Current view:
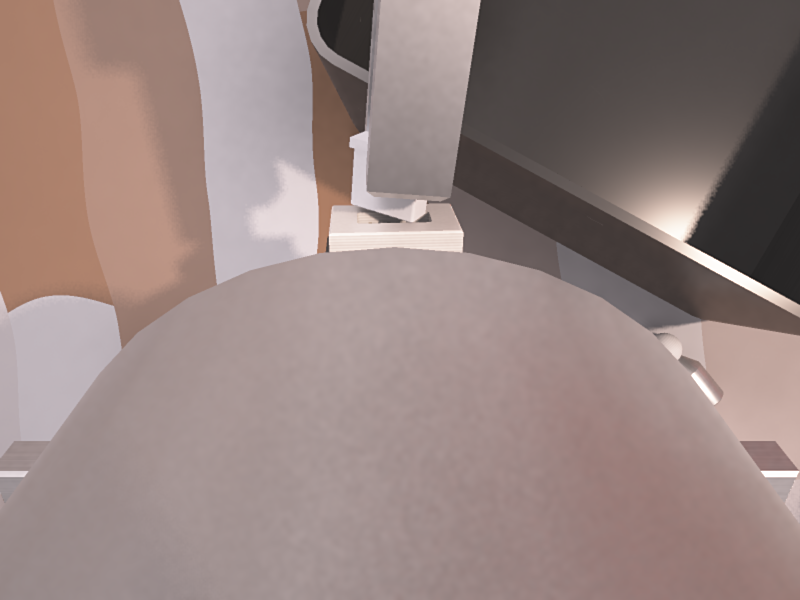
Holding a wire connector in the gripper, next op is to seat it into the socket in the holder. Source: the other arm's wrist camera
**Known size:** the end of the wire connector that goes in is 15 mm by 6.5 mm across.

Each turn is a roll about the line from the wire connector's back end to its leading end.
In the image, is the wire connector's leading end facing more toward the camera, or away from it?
Away

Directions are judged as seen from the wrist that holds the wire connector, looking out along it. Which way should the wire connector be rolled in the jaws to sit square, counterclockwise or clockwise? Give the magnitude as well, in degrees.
32° counterclockwise

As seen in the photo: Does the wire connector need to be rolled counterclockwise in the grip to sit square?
Yes

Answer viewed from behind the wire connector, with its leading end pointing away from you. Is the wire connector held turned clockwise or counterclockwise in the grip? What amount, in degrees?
32° clockwise
